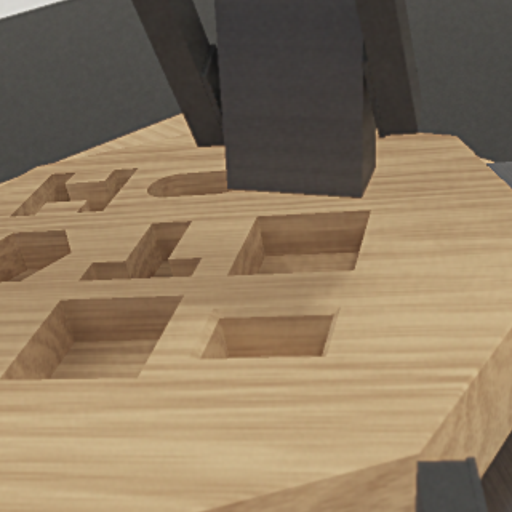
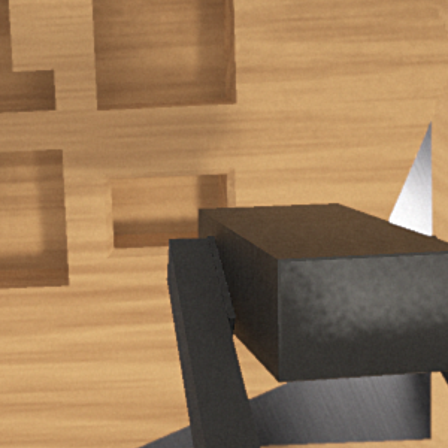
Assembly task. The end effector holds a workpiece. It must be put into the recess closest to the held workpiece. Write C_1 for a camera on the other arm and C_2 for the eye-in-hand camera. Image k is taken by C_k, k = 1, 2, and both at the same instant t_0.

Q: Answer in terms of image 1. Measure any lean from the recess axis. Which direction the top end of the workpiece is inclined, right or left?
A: It is inclined to the right.

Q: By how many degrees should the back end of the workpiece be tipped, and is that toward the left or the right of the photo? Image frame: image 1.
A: 8°, toward the left.

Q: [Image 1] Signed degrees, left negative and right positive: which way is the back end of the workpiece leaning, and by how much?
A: +8°

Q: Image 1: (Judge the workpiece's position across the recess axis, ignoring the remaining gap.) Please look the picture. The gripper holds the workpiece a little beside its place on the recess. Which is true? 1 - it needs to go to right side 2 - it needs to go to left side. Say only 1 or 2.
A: 2

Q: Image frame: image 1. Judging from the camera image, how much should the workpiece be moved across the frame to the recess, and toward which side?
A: 16.6 mm toward the left

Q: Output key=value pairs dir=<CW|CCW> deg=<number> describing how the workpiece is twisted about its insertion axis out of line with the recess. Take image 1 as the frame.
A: dir=CW deg=2

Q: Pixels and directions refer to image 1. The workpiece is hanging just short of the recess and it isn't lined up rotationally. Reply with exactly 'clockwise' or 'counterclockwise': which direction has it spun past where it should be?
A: clockwise

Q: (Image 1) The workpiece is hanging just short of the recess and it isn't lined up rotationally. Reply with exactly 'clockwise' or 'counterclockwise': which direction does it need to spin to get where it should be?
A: counterclockwise

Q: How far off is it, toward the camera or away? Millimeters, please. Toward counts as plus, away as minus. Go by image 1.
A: +2.9 mm

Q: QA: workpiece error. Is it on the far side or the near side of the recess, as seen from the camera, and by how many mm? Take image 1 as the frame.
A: Near side, 2.9 mm

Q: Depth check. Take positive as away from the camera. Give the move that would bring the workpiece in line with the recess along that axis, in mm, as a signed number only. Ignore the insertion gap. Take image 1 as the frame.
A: +2.9

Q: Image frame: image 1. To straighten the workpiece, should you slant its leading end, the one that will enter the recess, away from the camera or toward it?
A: away

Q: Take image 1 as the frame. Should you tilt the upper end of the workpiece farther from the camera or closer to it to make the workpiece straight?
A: closer

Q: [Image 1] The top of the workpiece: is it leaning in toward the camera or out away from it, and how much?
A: Out away from the camera, 2 degrees
